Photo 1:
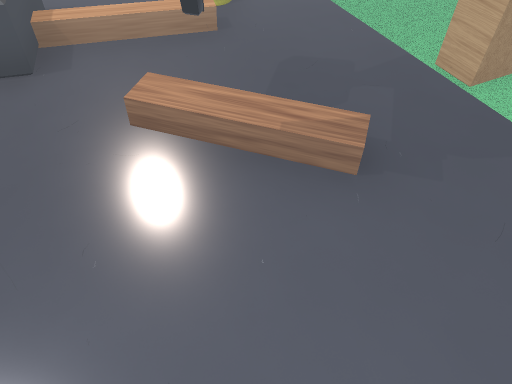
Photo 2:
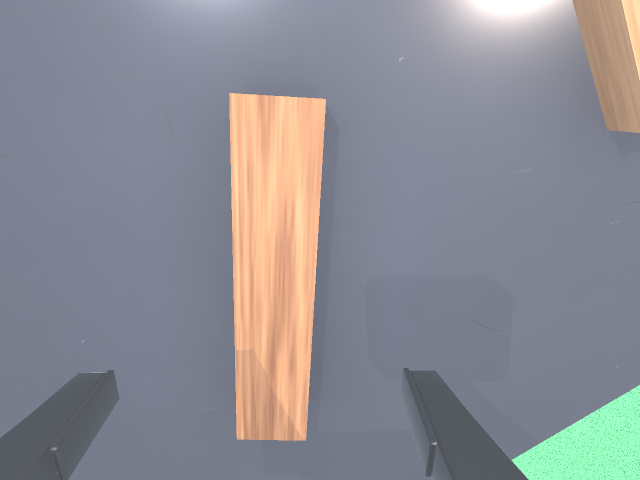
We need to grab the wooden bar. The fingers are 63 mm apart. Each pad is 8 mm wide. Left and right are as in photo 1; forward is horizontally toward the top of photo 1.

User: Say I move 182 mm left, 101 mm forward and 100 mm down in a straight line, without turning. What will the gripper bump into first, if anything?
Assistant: The mallet
